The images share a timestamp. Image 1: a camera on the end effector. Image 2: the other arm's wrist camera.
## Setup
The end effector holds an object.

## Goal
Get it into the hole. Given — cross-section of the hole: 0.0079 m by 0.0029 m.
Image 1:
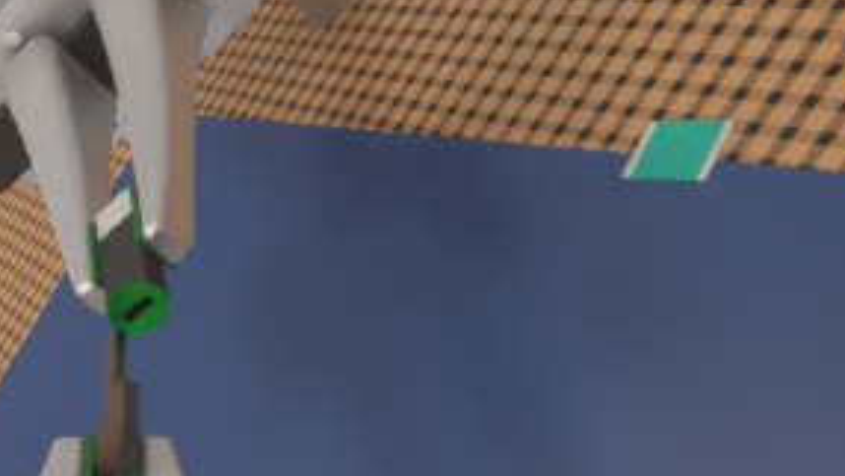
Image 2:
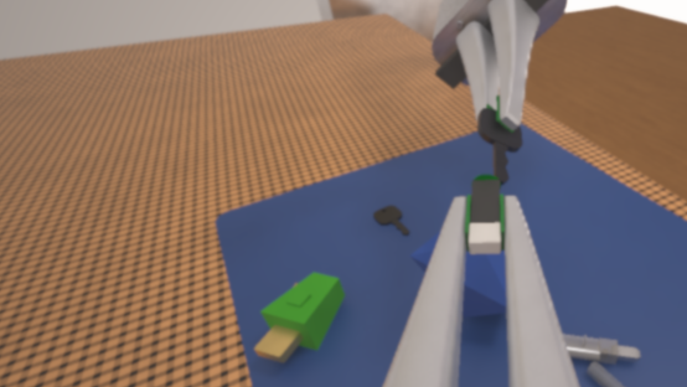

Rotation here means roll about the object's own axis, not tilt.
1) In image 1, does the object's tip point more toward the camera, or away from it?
away
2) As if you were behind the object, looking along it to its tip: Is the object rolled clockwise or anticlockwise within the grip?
clockwise
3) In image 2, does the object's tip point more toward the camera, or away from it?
toward
